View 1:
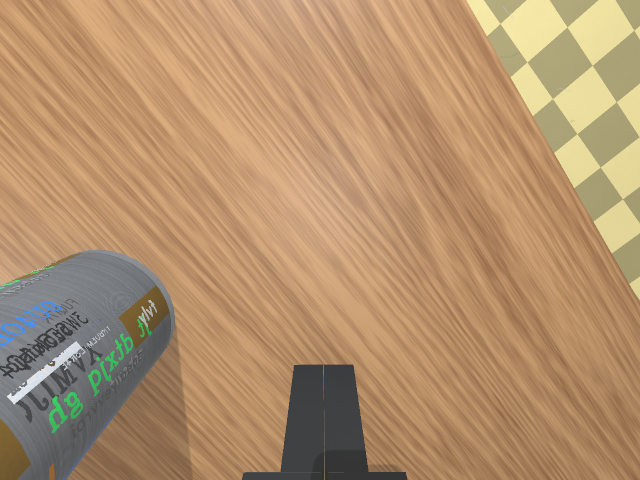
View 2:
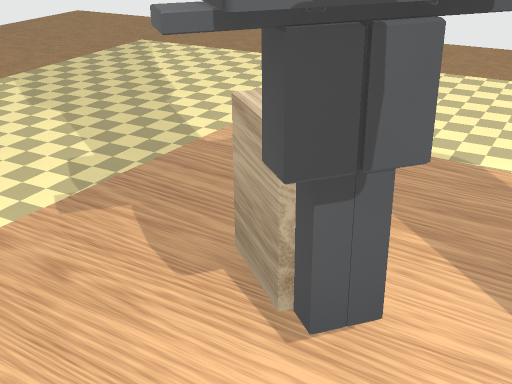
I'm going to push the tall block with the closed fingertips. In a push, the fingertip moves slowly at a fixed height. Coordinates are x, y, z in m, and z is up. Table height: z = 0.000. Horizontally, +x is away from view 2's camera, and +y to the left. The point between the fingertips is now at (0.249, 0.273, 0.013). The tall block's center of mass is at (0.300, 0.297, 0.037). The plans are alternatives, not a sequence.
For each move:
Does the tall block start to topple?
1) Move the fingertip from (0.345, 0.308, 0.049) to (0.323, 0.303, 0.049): No.
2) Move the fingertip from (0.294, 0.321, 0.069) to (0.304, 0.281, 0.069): Yes.
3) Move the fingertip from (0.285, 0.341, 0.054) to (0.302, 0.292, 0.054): Yes.
